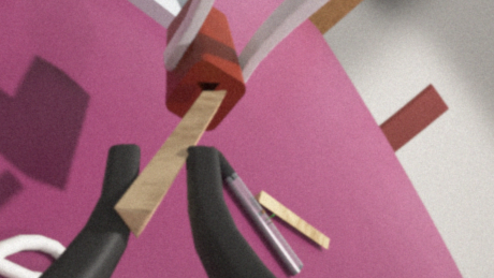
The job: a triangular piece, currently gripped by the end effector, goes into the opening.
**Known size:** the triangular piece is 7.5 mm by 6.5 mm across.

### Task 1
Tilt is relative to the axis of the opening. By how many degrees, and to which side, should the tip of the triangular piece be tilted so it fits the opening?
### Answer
13.6° to the left
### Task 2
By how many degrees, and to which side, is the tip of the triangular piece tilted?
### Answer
13.6° to the right
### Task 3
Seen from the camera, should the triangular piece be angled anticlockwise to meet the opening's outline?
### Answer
No
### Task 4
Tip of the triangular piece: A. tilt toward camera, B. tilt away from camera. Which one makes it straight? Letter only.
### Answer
A
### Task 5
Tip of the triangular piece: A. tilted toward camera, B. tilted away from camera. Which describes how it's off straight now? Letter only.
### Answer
B
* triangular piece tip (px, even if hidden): (215, 97)
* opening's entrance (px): (207, 88)
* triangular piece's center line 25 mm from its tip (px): (198, 124)
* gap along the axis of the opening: 6.2 mm
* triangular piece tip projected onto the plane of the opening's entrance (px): (214, 87)
